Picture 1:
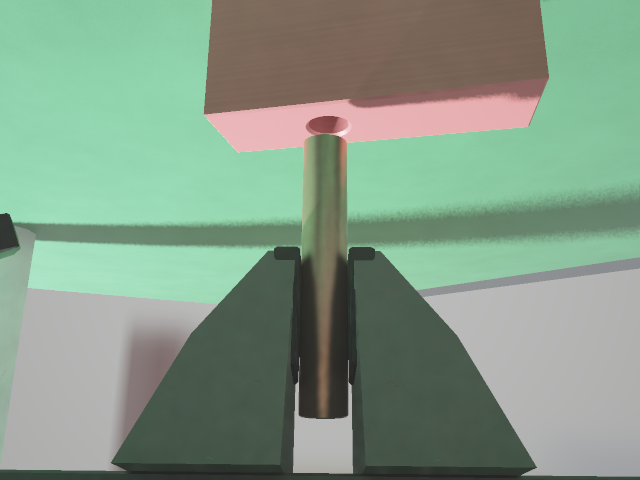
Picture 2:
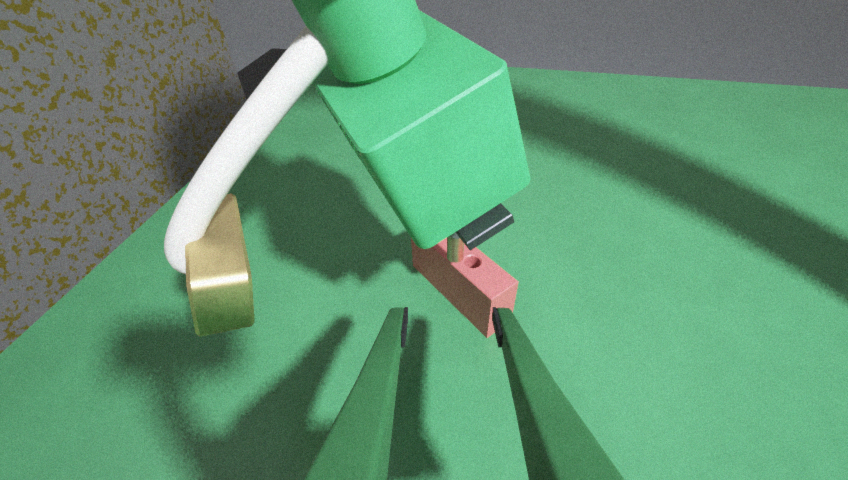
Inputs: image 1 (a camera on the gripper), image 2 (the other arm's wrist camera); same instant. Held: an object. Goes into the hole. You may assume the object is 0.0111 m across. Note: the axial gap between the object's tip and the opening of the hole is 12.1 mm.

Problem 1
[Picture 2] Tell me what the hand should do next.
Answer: Move the object 11.8 mm right and 8.2 mm to the far side. Then push it straight in.
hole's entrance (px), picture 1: [328, 127]
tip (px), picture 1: [325, 144]
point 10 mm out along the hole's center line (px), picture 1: [328, 159]
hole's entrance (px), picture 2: [472, 261]
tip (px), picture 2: [455, 256]
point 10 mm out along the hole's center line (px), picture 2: [473, 251]
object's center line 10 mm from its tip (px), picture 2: [455, 245]
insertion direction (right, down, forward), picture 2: [0.01, 0.74, 0.68]
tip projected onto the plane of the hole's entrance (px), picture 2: [454, 269]
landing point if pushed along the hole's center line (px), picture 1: [325, 101]

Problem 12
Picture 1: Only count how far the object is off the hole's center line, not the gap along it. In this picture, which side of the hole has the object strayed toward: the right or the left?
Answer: It has strayed toward the left.

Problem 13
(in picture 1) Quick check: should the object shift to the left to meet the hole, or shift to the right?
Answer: It should shift to the right.

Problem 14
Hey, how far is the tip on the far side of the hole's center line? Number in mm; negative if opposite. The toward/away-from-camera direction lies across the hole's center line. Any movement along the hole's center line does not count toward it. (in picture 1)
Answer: -14.4
